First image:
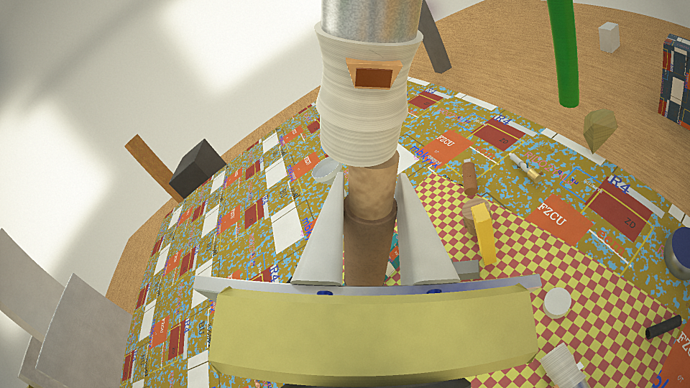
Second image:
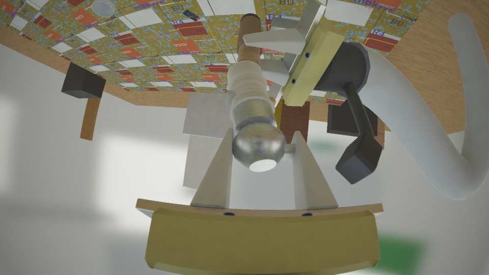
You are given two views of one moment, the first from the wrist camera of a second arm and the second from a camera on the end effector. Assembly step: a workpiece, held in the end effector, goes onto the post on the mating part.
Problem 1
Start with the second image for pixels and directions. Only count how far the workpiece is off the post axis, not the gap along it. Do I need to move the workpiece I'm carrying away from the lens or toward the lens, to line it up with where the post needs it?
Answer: I need to move it toward the lens.
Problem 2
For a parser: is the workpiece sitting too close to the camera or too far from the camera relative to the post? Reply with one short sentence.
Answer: It is too far from the camera.
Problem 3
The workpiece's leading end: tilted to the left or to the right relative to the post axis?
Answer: left
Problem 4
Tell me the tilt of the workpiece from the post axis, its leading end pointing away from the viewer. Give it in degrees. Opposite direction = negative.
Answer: 1
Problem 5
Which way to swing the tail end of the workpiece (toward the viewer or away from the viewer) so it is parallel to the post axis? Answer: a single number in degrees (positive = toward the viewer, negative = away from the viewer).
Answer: -1
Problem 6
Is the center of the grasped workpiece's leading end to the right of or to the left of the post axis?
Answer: left
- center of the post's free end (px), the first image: (373, 154)
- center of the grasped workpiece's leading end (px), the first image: (358, 140)
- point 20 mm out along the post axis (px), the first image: (376, 107)
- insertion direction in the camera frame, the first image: [0.01, 0.75, 0.66]
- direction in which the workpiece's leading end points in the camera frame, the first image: [-0.04, 0.64, 0.77]
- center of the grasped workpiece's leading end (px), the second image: (244, 74)
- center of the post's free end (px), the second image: (248, 66)
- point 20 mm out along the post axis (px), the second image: (248, 81)
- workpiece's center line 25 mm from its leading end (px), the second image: (248, 94)
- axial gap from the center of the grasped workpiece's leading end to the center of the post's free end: 4.9 mm
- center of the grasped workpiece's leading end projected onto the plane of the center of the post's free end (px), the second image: (244, 71)
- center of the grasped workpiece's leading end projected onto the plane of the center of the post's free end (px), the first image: (358, 151)
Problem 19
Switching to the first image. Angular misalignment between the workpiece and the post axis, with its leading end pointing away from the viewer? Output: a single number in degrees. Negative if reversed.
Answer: 9
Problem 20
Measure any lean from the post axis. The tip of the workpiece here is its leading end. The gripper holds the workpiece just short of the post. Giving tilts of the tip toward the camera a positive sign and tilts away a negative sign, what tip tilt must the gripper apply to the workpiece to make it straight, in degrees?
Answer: +9°
